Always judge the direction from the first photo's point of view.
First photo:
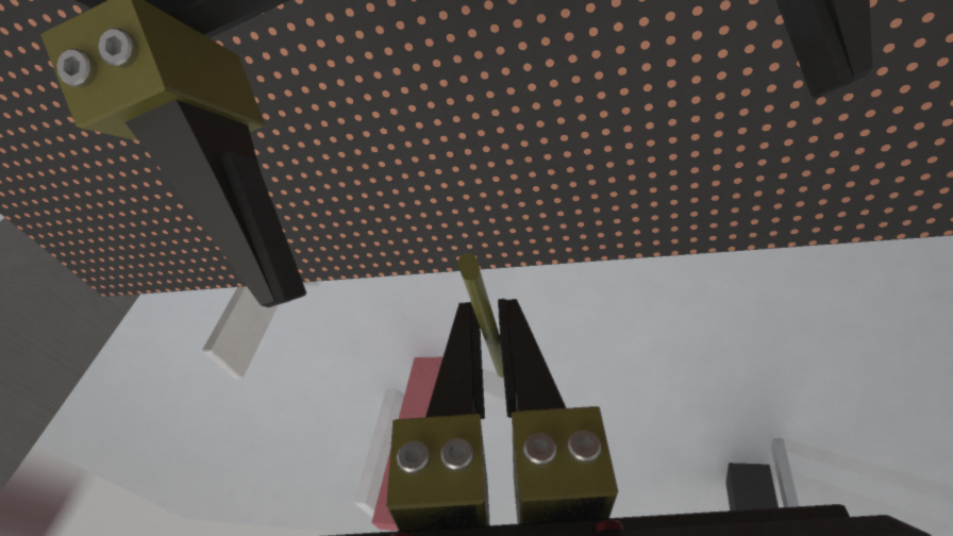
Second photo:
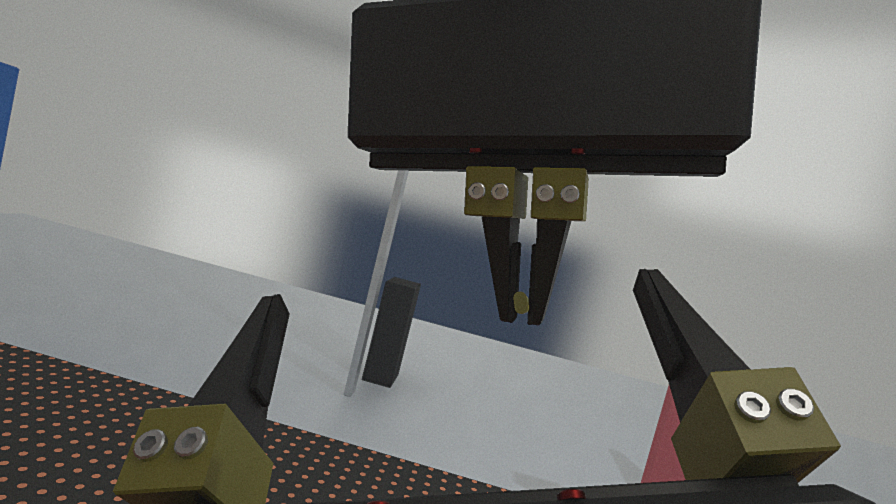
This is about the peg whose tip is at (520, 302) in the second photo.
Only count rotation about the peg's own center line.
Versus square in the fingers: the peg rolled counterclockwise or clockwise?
Counterclockwise

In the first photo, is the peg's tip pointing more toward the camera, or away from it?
Toward

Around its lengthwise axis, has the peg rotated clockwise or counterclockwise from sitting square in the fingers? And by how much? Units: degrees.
12° counterclockwise
